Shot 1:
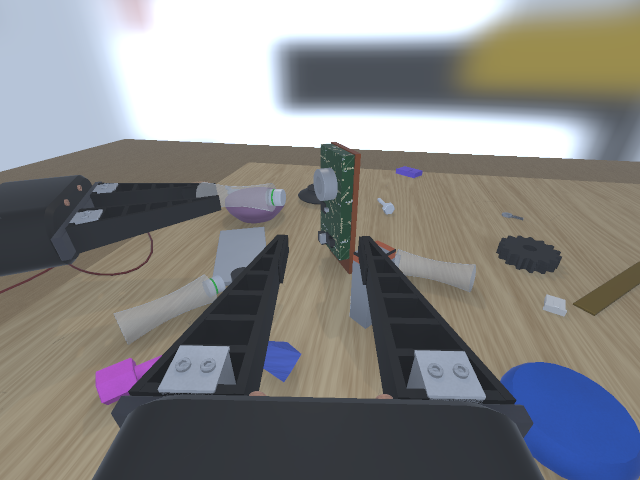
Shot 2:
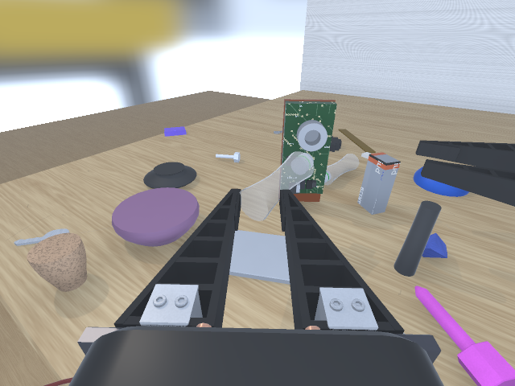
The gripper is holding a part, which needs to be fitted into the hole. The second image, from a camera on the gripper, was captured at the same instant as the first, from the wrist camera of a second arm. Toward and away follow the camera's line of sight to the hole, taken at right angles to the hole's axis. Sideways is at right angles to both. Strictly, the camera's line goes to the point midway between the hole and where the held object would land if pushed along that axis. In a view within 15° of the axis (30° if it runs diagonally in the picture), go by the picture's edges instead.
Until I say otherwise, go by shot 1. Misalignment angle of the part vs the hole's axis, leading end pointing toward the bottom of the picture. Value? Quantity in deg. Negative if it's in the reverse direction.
9

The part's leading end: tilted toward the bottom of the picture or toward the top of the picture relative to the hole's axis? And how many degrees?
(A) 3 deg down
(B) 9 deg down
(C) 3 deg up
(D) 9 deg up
B

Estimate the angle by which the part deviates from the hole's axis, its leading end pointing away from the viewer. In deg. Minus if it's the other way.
-34

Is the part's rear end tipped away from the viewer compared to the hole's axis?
Yes

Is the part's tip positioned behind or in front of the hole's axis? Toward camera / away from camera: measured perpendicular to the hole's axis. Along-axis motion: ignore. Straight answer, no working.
Behind

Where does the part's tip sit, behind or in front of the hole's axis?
Behind

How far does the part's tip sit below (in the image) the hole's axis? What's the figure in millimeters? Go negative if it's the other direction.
6.1
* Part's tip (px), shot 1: (283, 197)
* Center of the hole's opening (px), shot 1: (318, 185)
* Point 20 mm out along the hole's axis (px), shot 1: (296, 188)
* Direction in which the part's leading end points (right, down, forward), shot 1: [0.97, 0.06, -0.23]
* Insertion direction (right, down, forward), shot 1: [0.93, -0.18, 0.32]
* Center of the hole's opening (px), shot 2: (312, 137)
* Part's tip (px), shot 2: (306, 160)
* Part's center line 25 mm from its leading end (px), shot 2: (291, 172)
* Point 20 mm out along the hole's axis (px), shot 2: (316, 145)
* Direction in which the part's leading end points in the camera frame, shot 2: [0.58, -0.46, 0.67]
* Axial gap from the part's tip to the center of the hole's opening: 29.5 mm
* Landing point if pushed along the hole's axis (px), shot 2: (301, 148)
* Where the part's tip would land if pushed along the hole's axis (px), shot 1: (315, 193)
